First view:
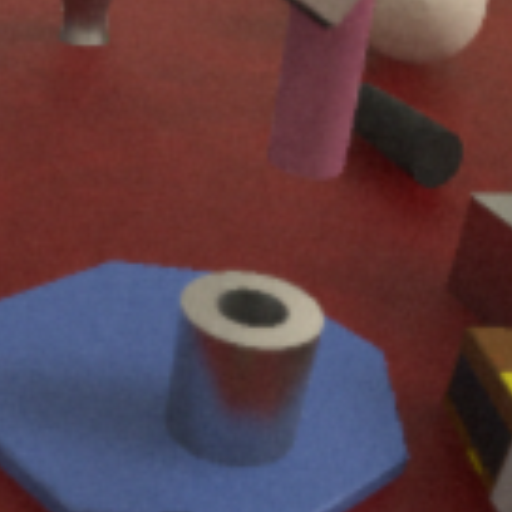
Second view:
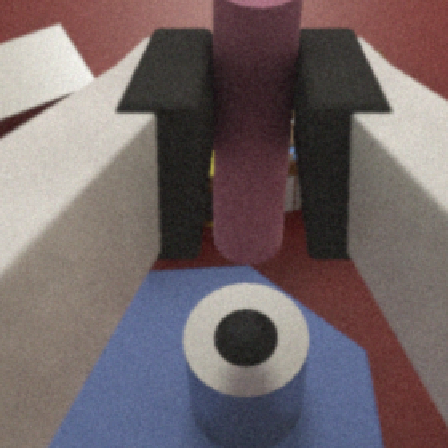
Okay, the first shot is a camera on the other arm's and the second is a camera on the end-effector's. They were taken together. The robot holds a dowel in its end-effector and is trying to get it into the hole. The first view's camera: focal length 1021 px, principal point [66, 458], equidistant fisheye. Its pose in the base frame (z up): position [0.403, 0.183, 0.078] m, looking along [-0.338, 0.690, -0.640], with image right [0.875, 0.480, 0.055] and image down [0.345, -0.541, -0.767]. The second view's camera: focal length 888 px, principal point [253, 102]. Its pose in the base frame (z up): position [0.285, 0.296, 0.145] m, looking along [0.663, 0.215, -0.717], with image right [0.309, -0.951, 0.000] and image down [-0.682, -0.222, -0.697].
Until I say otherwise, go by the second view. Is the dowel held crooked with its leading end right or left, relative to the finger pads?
left
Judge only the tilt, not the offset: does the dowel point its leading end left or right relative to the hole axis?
left
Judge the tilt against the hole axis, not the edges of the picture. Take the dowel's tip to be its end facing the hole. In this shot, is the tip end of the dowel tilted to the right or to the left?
It's tilted to the left.
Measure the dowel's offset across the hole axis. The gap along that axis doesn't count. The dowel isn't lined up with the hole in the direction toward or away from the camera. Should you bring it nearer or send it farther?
Nearer
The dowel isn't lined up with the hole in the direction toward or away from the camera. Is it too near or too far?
Too far
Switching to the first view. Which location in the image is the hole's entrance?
[252, 307]
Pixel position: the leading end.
[305, 161]
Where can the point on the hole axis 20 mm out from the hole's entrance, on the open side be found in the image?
[272, 197]
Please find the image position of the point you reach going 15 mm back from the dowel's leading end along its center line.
[321, 68]
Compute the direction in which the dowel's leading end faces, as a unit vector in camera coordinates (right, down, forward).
[-0.05, 0.75, 0.66]
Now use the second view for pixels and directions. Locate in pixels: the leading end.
[248, 235]
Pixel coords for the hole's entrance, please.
[246, 337]
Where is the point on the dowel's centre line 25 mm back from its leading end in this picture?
[252, 137]
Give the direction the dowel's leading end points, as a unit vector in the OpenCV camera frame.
[-0.03, 0.70, 0.72]
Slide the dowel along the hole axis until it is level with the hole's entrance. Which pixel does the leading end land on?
[248, 318]
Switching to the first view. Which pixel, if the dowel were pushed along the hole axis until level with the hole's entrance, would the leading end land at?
[276, 313]
